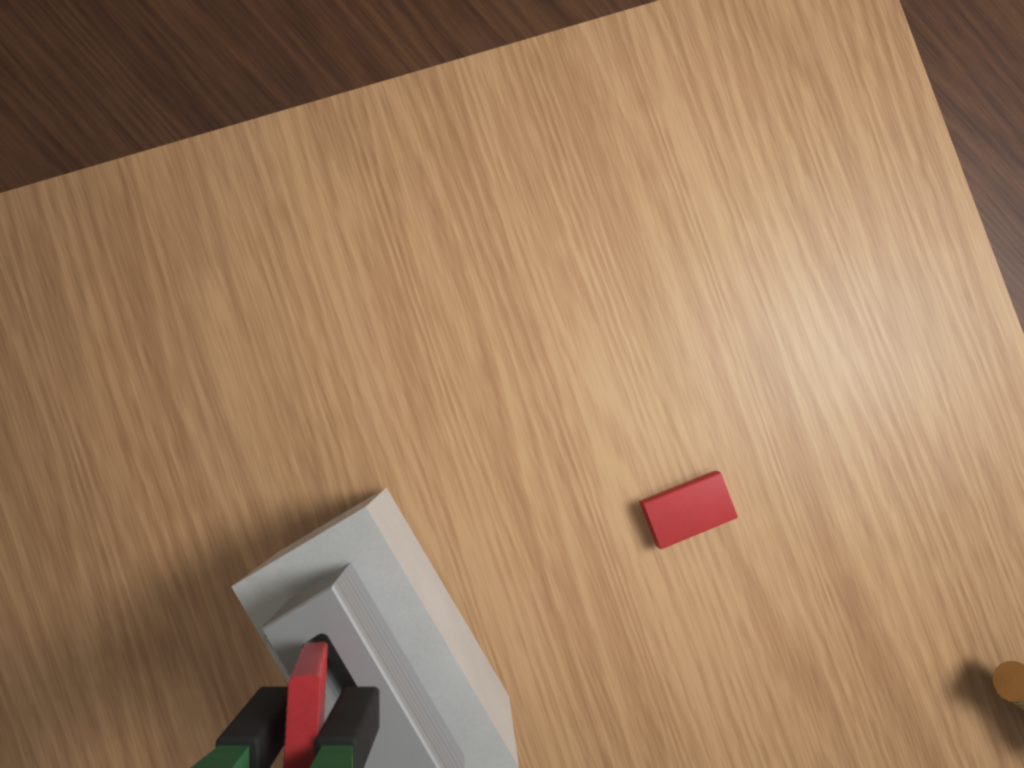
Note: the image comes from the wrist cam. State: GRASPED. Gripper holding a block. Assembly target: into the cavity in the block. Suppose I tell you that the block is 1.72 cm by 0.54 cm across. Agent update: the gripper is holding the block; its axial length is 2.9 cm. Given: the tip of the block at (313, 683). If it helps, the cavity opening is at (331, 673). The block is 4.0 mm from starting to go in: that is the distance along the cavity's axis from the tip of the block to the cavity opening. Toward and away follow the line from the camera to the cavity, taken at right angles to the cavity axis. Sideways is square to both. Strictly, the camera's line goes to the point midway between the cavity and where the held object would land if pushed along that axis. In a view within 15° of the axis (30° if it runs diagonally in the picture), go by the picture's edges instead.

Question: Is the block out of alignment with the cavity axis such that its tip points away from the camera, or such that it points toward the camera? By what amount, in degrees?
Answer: away, 15°

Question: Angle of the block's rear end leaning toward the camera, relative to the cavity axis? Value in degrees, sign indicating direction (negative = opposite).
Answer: +15

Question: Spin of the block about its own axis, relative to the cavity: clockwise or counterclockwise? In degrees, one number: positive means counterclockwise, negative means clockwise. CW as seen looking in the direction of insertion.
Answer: -31

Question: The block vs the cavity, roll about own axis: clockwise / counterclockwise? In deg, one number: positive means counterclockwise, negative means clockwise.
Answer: -31

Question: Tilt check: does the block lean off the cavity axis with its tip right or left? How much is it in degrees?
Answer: left, 5°

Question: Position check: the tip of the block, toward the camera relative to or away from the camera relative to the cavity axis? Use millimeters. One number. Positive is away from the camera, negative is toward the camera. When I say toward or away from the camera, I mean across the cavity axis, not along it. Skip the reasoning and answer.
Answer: +1.7

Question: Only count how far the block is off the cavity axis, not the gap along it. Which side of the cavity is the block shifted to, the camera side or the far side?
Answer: The far side, 1.7 mm.
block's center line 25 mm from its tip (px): (303, 721)
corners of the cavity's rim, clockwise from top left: (298, 646), (324, 630), (365, 700), (339, 716)
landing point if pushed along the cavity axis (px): (318, 675)
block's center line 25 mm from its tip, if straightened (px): (274, 752)
